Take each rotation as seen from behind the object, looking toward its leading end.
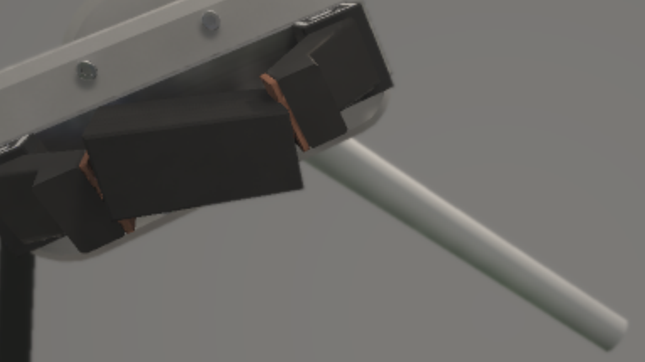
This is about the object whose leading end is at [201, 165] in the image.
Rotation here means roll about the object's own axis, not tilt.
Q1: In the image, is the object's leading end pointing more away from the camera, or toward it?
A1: toward
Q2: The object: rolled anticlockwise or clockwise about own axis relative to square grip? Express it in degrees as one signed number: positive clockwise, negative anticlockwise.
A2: -16
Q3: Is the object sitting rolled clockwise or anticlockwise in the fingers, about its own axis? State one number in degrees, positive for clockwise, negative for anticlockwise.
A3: -16
